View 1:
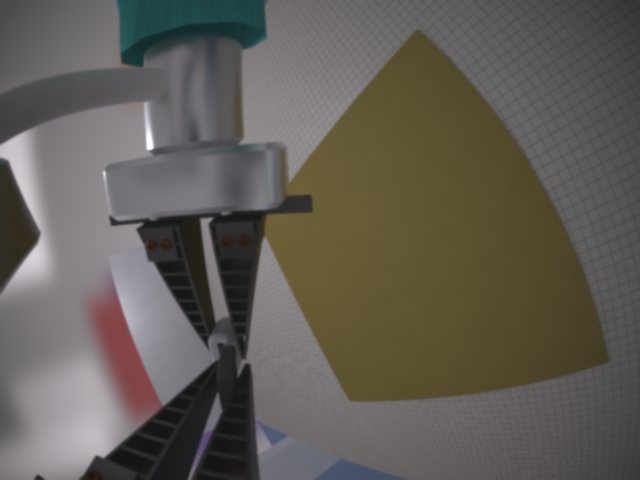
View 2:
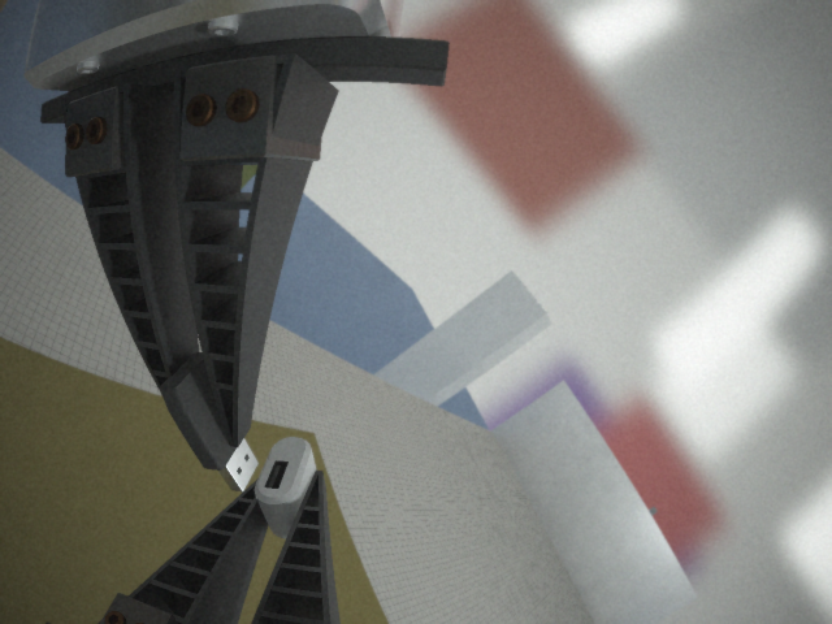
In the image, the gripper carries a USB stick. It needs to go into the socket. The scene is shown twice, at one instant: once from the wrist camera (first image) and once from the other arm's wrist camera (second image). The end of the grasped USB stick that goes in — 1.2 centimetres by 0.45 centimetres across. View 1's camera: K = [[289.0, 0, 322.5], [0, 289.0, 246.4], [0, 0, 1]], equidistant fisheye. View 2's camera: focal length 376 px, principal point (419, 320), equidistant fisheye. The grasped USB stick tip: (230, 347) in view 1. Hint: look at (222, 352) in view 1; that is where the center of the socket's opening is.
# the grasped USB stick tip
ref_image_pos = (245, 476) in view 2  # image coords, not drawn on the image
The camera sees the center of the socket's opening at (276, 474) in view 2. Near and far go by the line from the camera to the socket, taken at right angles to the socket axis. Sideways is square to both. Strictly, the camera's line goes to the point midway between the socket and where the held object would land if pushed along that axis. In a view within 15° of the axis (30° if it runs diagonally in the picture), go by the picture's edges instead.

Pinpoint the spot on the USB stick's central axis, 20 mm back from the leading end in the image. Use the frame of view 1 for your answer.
(228, 370)
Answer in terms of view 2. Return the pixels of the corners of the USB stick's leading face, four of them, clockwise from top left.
(247, 462), (259, 463), (243, 492), (231, 491)
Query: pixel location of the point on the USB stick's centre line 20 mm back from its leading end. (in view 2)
(214, 426)
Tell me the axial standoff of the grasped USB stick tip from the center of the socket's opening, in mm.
5.1 mm
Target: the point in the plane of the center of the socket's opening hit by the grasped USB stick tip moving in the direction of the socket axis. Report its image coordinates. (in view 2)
(250, 488)
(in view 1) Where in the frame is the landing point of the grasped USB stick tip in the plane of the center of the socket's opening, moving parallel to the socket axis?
(232, 341)
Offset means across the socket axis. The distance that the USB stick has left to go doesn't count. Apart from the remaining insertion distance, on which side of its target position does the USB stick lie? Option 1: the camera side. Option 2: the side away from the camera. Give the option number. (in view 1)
1
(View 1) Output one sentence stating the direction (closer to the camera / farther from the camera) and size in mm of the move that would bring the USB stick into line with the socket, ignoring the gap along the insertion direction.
Move it 9.5 mm farther from the camera.
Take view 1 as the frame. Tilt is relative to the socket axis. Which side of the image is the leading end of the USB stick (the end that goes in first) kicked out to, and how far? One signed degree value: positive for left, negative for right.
7°
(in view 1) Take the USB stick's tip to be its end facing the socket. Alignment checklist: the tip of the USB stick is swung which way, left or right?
left
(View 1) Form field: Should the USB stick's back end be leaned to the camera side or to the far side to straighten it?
The back end should be leaned 7° to the far side.
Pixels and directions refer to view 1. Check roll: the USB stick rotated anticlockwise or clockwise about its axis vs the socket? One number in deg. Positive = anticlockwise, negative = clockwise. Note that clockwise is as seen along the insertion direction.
-6
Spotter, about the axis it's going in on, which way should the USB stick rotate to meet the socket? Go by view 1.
Counterclockwise
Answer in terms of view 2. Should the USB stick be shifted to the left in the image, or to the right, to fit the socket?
It should be shifted to the right.
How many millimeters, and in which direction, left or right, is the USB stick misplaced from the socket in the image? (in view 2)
9.6 mm, left
